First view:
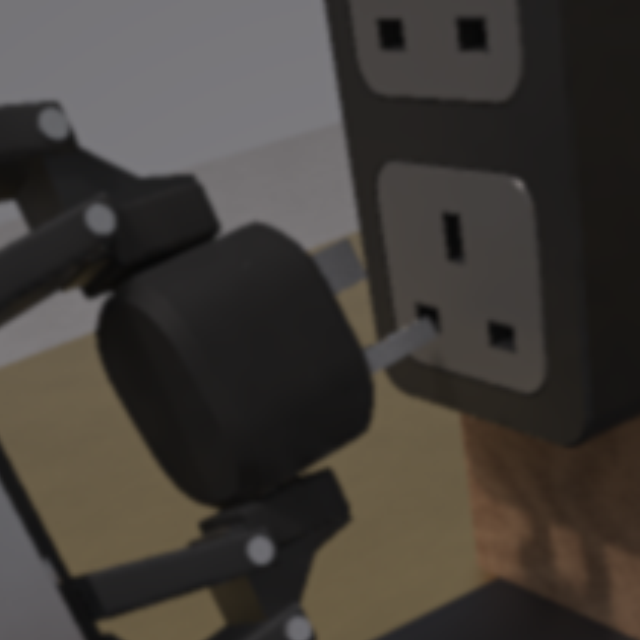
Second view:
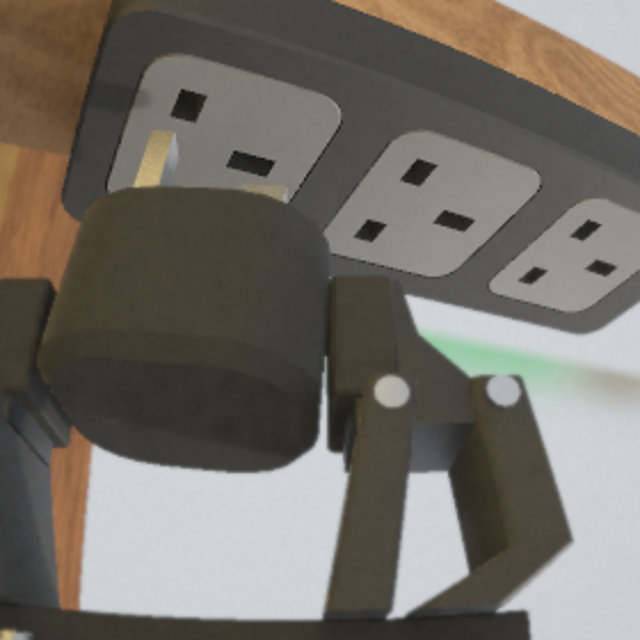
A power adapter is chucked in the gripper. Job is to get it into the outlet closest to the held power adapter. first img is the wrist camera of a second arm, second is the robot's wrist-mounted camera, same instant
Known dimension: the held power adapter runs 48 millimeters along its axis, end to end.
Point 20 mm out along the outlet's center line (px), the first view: (375, 307)
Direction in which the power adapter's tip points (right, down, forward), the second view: [0.08, -0.83, 0.55]
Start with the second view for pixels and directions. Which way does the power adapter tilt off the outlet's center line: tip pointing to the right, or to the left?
Right
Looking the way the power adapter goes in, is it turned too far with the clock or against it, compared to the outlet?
Against it
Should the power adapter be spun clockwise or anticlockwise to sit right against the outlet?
clockwise
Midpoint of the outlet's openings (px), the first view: (458, 278)
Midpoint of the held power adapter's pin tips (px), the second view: (224, 188)
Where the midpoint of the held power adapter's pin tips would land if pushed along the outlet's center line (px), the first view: (434, 275)
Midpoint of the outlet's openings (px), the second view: (216, 155)
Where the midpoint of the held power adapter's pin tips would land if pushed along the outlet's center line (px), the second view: (226, 131)
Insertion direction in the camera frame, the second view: [-0.04, -0.86, 0.51]
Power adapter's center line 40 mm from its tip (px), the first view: (200, 390)
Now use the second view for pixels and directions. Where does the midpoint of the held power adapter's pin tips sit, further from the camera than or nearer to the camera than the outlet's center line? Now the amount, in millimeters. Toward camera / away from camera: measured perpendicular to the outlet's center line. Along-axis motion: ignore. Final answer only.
Nearer, 6.9 mm
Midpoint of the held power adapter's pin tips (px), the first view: (373, 296)
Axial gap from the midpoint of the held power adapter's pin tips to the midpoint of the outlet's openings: 15.2 mm
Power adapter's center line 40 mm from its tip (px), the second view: (186, 379)
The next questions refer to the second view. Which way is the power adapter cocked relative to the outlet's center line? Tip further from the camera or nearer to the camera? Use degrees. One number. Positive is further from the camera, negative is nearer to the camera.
+2
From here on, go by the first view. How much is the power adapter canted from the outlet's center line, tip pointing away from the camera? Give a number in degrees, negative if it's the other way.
-2
